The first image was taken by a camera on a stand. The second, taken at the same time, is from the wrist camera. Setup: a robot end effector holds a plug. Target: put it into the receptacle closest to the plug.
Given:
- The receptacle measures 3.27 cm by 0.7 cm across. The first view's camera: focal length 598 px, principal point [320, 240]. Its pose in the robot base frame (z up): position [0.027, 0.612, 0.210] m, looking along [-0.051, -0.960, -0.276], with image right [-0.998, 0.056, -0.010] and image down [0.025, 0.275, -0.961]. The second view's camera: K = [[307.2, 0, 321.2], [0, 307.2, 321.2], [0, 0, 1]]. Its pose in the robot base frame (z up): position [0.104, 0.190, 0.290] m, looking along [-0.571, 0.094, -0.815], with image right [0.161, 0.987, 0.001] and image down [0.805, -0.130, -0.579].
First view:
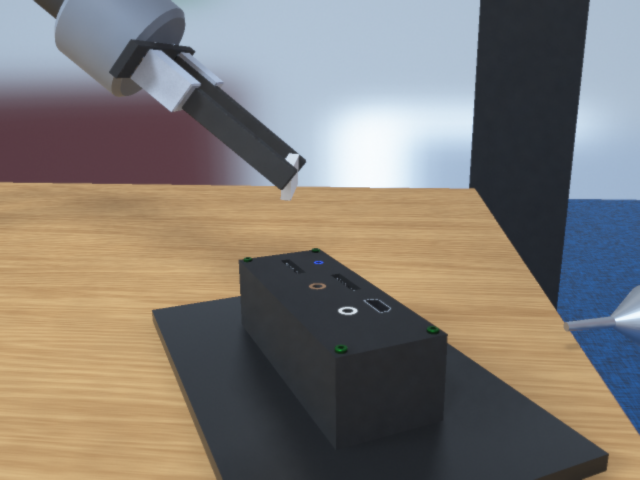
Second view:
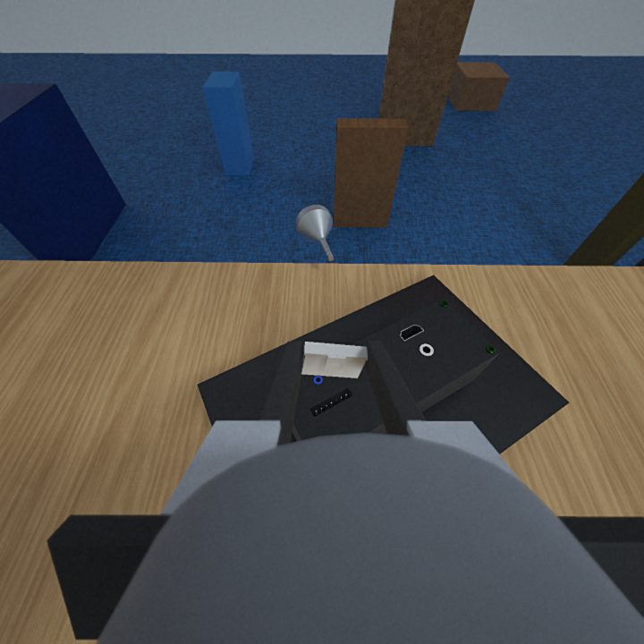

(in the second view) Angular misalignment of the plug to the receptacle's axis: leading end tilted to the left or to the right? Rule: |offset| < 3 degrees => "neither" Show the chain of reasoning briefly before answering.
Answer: Leading end at [329, 371]
20 mm back along its center line: [336, 352]
If it were straight, that would be at [330, 354]
The difference has a component of 5.4 px to the right
At about 1.89 px/mm, that's 5.4 / 1.89 = 2.9 mm
Its rear end leans asin(2.9 / 20) = 8° that way, so its leading end points to the left
So: left
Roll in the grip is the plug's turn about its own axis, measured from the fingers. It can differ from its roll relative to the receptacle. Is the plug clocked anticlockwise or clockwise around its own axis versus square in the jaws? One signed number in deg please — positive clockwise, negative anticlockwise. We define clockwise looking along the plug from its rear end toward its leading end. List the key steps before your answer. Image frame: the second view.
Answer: Across its leading end, its midline runs from [301, 369] to [356, 373]
Square in the fingers, that would run from [301, 369] to [356, 373]
So it's rolled about 0°
So: 0
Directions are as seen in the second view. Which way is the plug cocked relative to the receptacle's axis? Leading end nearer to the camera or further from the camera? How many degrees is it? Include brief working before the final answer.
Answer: If it were straight, the plug would be seen about 26° from end-on
It's seen about 32° from end-on
Its rear end leans 32 - 26 = 6° further from the camera, so its leading end points nearer to the camera
So: nearer, 6 degrees
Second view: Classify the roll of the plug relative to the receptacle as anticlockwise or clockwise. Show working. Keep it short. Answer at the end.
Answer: Across its leading end, its midline runs from [301, 369] to [356, 373]
Matched to the receptacle, that would run from [305, 381] to [352, 361]
So it's rolled about 30° clockwise
So: clockwise
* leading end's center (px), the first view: [289, 192]
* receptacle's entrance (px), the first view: [292, 266]
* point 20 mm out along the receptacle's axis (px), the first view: [292, 239]
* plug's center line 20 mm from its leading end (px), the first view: [290, 164]
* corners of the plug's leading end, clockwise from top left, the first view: [288, 183], [297, 184], [290, 200], [280, 200]
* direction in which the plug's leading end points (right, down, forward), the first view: [-0.05, 0.91, 0.42]
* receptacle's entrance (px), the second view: [331, 402]
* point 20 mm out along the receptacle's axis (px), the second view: [332, 391]
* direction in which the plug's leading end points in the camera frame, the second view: [-0.15, 0.63, 0.76]
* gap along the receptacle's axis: 52.7 mm
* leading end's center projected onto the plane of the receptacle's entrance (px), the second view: [328, 404]
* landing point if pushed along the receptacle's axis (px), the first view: [291, 265]
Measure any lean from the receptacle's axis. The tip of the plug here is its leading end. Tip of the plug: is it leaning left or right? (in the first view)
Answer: Left.
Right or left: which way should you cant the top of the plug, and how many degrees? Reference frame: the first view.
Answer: Left, 3 degrees
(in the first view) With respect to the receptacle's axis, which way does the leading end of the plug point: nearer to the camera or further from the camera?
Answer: further
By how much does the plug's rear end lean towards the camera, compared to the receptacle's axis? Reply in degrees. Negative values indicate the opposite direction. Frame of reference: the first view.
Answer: 9
